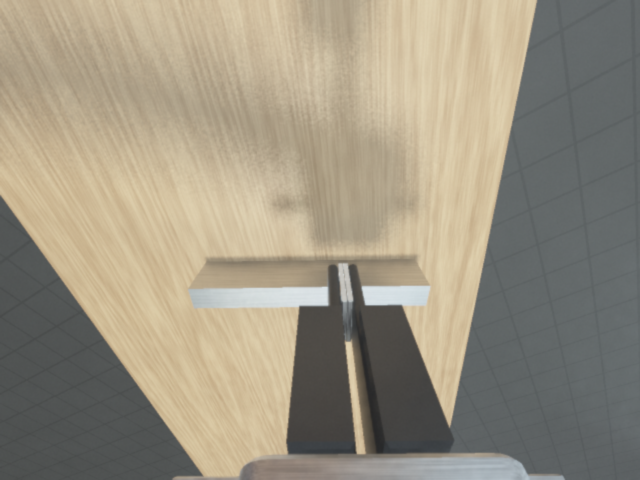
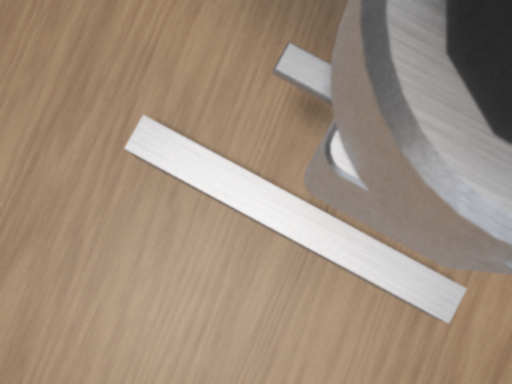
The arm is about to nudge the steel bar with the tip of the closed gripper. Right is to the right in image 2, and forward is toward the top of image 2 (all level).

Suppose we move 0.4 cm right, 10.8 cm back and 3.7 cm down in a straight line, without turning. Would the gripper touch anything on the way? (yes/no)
no
